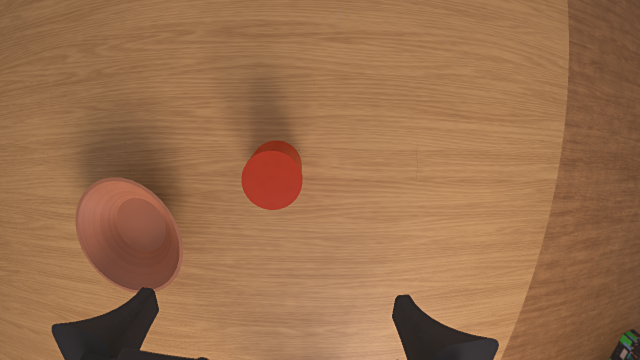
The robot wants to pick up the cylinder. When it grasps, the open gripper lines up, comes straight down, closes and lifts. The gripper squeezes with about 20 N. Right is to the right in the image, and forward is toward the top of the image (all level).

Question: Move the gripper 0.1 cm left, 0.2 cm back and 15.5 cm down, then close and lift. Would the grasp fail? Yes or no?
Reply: Yes

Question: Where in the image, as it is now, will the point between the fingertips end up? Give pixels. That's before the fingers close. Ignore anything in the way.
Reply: (284, 200)
